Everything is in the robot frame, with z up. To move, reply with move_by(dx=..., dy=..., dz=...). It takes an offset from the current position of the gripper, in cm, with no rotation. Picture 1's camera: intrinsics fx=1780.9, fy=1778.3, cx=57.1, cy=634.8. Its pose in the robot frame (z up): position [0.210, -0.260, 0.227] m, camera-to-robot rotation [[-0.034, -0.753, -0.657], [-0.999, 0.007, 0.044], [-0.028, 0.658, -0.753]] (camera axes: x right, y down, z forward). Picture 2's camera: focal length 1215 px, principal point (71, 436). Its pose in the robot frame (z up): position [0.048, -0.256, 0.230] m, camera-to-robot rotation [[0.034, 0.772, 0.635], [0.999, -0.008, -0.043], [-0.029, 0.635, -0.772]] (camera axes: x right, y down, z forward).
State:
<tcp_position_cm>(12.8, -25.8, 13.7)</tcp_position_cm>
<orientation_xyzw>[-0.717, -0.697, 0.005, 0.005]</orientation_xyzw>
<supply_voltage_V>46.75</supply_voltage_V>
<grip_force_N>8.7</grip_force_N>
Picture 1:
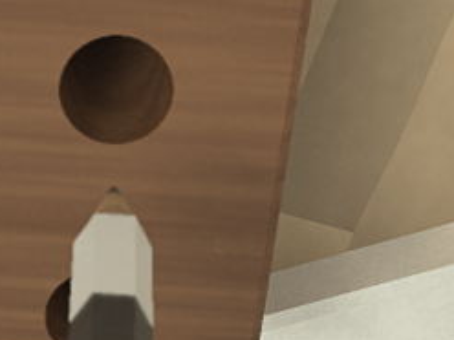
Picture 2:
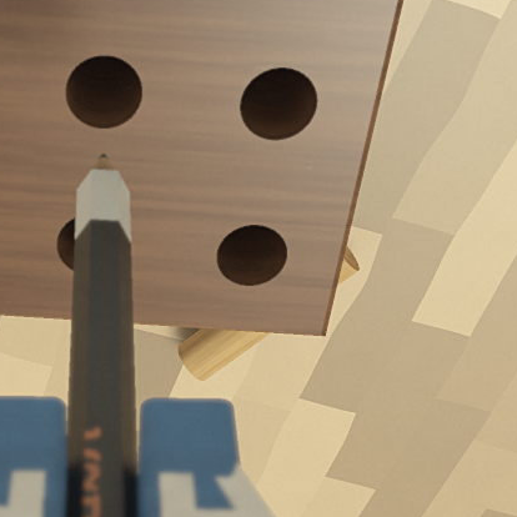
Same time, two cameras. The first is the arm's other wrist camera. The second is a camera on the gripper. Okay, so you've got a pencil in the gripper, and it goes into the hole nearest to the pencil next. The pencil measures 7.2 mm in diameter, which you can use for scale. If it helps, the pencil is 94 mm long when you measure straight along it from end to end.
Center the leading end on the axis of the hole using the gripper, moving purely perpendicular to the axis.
move_by(dx=0.0, dy=0.0, dz=0.0)
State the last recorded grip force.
8.7 N
